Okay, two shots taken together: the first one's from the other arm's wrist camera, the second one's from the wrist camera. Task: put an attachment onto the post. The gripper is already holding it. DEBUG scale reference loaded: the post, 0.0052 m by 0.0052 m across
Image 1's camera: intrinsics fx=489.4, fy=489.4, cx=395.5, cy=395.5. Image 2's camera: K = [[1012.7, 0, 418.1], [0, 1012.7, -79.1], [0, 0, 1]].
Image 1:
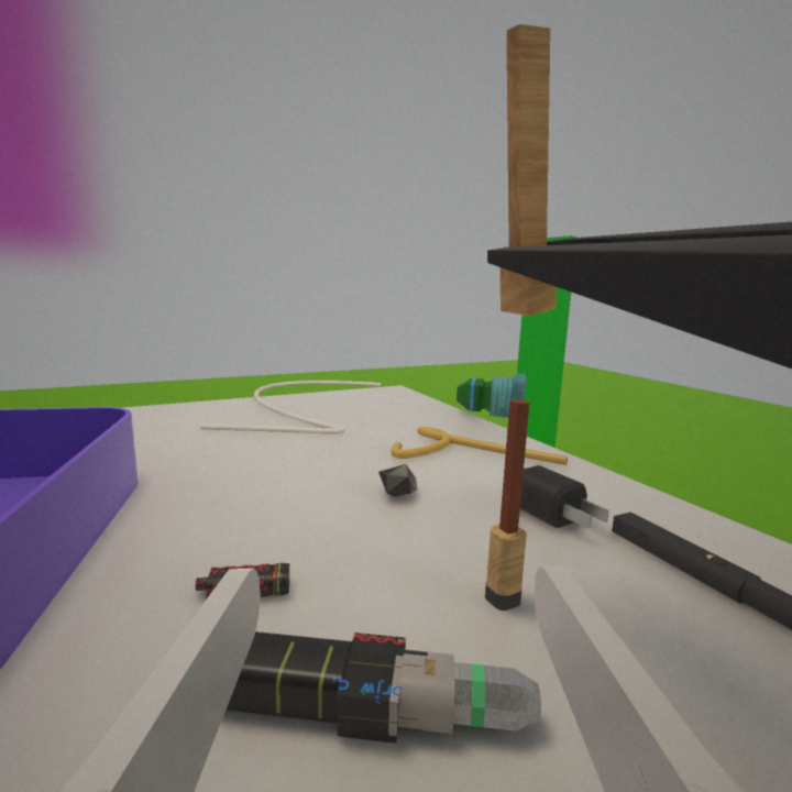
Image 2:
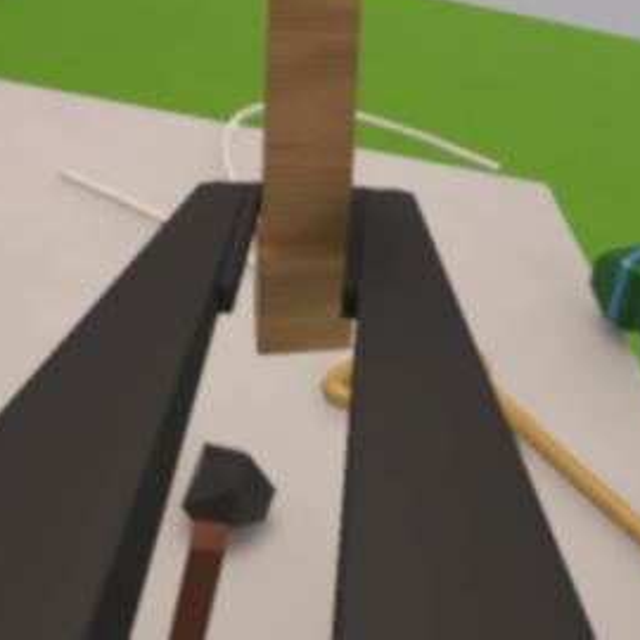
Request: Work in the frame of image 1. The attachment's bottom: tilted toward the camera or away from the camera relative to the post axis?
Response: away

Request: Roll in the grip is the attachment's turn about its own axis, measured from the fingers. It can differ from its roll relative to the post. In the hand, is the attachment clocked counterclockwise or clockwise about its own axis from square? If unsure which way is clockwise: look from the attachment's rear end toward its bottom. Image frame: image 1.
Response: counterclockwise

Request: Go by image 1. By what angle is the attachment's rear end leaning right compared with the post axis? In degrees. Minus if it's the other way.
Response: -5

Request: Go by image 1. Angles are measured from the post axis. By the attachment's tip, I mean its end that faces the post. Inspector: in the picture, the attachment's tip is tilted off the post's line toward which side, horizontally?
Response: Right

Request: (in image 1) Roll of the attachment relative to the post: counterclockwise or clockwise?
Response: counterclockwise

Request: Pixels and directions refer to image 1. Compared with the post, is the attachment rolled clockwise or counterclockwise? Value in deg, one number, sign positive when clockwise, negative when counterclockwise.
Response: -5

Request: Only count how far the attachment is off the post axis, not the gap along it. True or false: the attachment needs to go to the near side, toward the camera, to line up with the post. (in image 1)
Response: True

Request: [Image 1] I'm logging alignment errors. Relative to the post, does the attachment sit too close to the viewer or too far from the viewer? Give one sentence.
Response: It sits too far from the viewer.

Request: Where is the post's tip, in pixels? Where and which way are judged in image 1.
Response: (519, 401)

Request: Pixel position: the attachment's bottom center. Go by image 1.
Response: (527, 310)

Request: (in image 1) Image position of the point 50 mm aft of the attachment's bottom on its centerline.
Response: (528, 151)

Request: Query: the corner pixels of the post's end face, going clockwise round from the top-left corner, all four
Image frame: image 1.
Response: (508, 400), (520, 399), (530, 402), (519, 404)

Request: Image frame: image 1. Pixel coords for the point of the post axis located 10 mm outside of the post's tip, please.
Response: (522, 372)

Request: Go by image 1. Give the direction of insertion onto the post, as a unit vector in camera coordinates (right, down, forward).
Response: [-0.03, 0.97, 0.22]

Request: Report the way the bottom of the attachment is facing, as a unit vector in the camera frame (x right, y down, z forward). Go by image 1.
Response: [0.10, 0.93, 0.37]

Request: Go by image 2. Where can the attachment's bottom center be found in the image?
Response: (301, 324)

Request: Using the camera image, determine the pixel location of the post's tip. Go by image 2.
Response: (210, 536)

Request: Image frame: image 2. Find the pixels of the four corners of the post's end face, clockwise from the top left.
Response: (194, 520), (229, 525), (226, 551), (190, 547)

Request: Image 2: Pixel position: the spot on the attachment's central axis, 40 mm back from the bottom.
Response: (310, 74)

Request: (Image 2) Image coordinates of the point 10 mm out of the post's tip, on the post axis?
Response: (224, 474)

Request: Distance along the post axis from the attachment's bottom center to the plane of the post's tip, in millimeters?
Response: 30.7 mm

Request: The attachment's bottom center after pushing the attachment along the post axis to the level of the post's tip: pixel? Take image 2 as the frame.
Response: (258, 506)

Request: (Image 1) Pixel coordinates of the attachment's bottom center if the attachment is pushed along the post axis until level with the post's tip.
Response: (520, 395)

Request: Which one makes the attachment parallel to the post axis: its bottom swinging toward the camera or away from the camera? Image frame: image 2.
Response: toward

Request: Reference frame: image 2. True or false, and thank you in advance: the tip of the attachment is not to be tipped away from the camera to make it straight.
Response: True
